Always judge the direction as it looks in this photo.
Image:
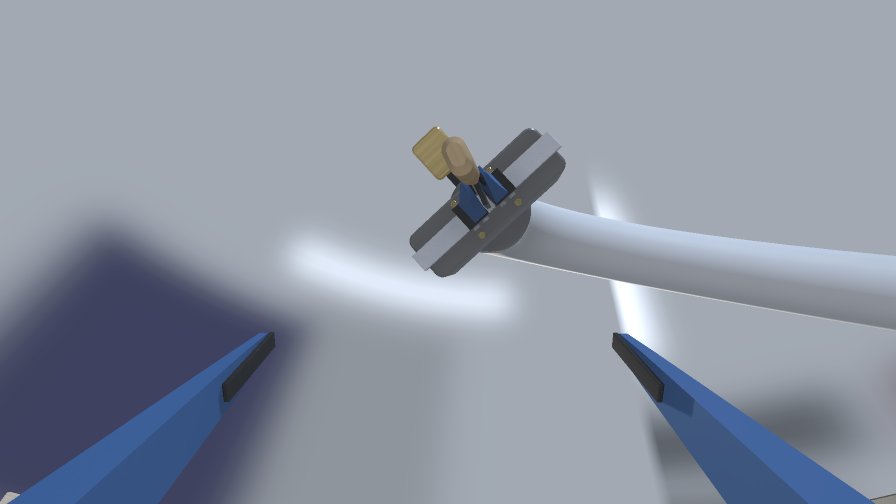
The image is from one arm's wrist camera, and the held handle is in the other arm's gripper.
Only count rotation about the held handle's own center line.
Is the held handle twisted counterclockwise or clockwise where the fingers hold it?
clockwise
